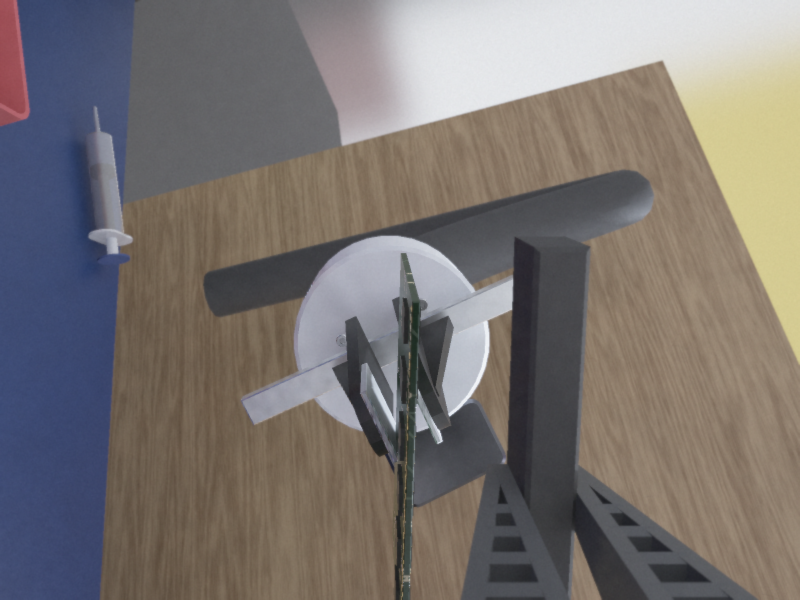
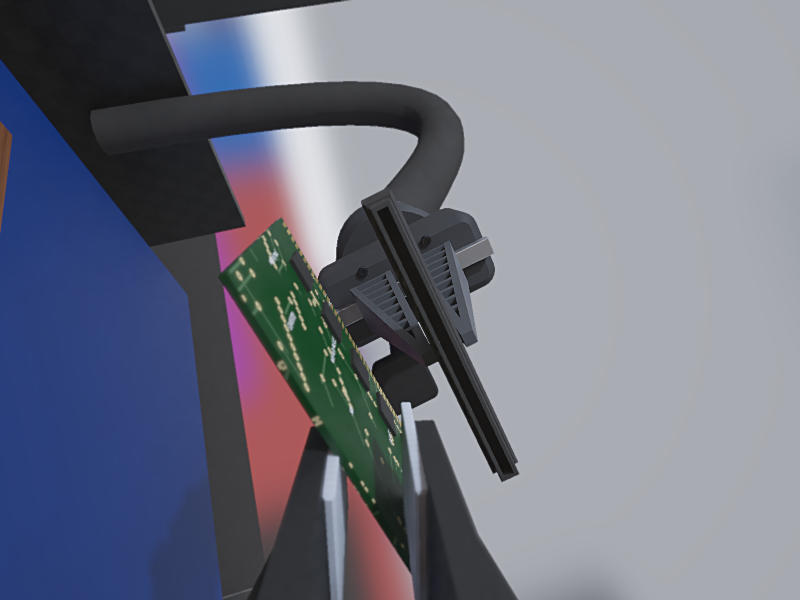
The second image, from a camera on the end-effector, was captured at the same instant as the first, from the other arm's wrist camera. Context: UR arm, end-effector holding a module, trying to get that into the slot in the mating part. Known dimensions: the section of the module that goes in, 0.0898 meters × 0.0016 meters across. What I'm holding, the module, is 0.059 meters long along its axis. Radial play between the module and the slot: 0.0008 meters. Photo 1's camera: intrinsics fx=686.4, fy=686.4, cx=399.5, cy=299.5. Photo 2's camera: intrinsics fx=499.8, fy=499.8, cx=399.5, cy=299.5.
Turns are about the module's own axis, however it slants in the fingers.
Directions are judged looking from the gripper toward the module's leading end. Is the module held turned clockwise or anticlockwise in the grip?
anticlockwise
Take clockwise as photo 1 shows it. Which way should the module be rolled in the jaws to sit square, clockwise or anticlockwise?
anticlockwise
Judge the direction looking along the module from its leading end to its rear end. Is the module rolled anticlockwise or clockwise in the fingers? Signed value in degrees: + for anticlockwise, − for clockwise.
-26
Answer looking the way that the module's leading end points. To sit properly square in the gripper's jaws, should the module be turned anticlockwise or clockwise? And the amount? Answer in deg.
26° clockwise
